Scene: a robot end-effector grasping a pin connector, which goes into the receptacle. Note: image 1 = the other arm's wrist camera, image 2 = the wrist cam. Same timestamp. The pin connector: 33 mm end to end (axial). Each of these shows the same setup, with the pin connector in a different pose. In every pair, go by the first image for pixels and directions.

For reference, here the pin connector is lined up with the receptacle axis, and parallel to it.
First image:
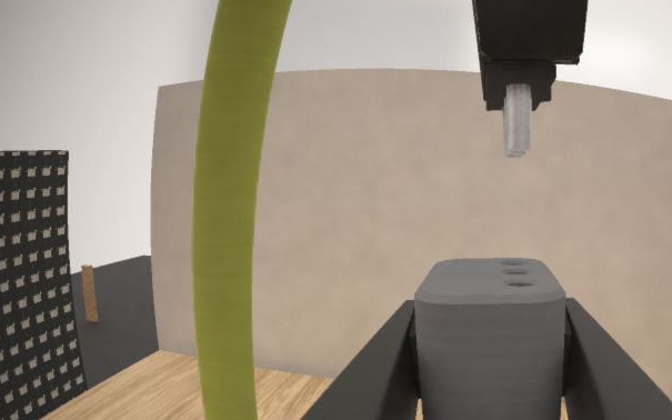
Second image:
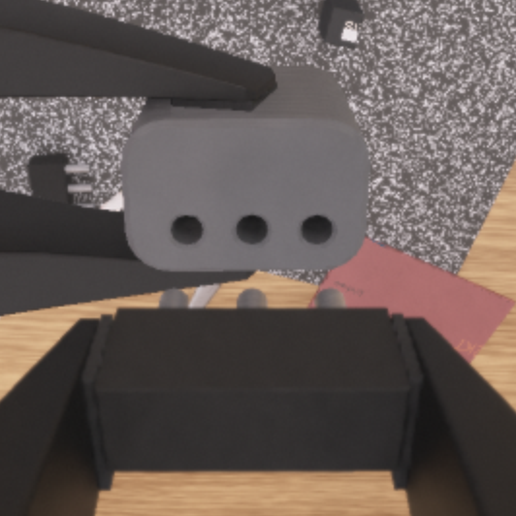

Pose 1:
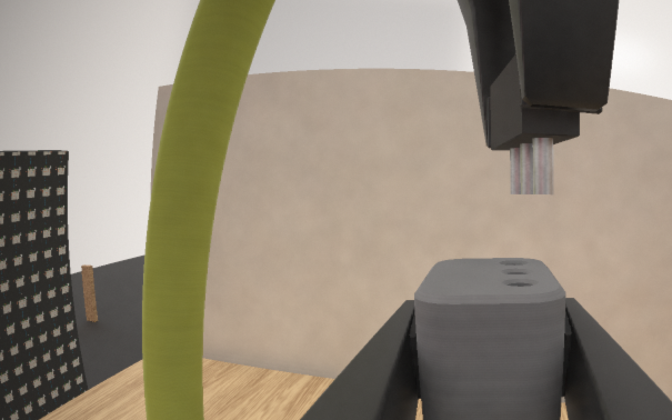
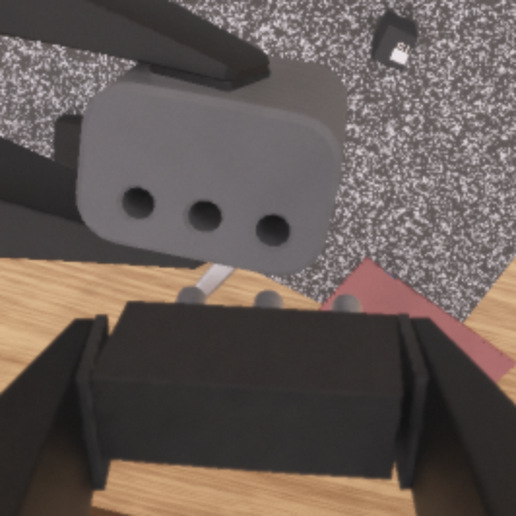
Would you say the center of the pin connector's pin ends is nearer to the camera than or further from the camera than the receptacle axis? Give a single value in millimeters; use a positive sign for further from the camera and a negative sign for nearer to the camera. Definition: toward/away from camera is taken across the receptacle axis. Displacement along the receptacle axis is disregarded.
14.3
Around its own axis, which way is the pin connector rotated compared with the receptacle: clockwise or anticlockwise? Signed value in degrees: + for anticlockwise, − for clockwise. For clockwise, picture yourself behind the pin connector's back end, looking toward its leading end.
10
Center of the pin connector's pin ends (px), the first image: (529, 194)

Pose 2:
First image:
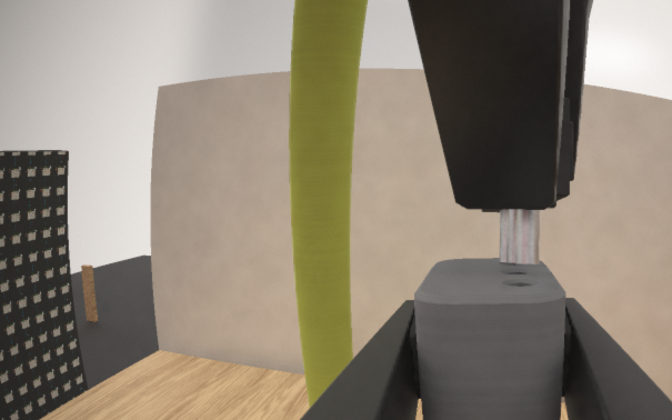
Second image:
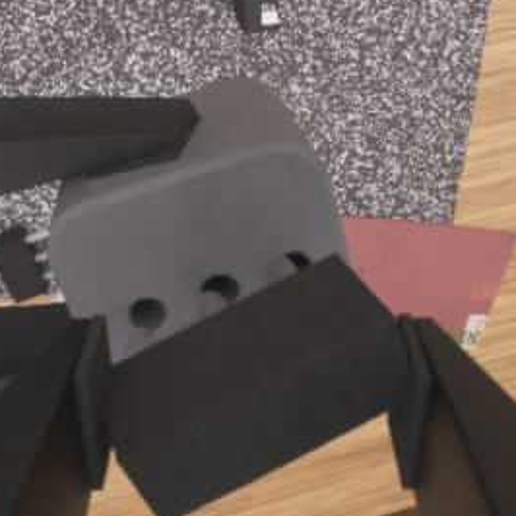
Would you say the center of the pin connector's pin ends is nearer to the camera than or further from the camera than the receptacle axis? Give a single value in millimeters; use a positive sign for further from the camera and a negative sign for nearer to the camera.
-2.0
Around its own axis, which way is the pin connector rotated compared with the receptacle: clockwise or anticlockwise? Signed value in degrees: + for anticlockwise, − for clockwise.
6
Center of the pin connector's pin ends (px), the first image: (516, 262)

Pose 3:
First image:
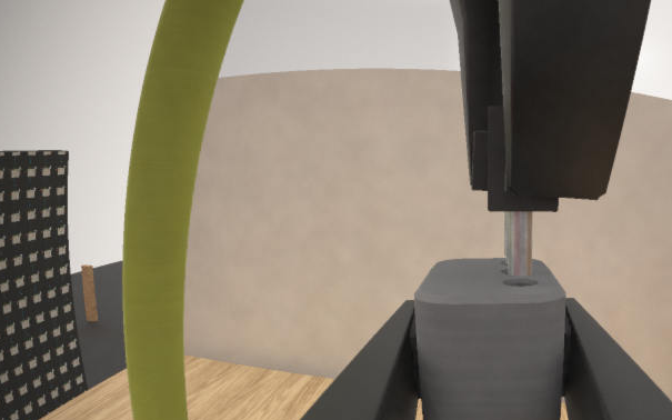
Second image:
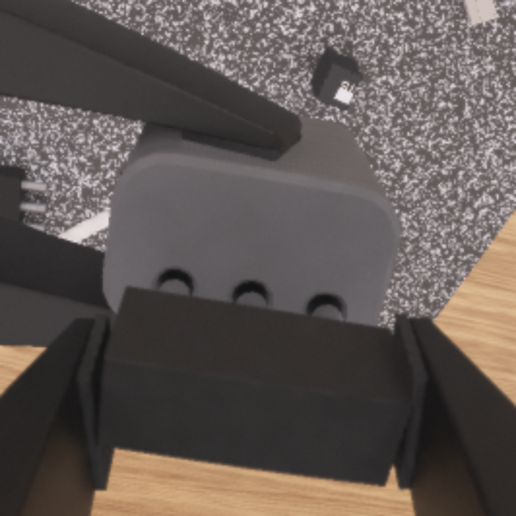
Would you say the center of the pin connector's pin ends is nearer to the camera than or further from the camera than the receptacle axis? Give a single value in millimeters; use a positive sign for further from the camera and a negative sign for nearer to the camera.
0.1
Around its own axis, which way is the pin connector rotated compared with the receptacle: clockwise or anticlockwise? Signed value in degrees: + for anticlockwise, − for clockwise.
0
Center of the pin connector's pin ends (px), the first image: (516, 263)

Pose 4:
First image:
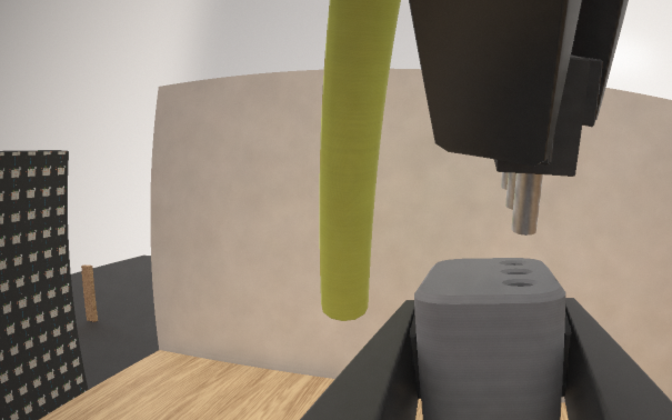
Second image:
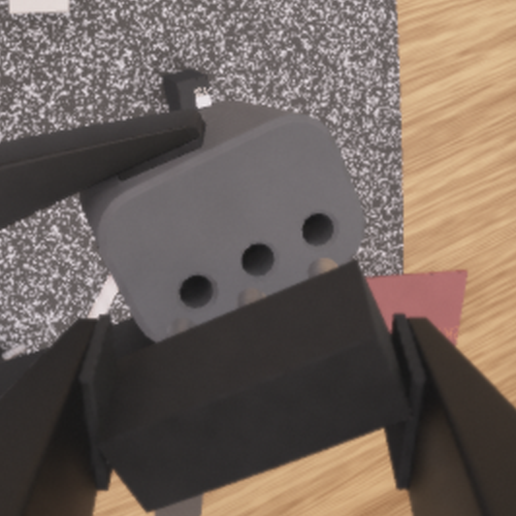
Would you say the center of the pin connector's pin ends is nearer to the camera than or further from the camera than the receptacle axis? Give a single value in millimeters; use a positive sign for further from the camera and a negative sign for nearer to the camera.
-6.1
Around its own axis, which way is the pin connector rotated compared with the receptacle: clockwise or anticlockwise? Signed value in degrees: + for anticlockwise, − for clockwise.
4
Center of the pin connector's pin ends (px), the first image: (516, 206)
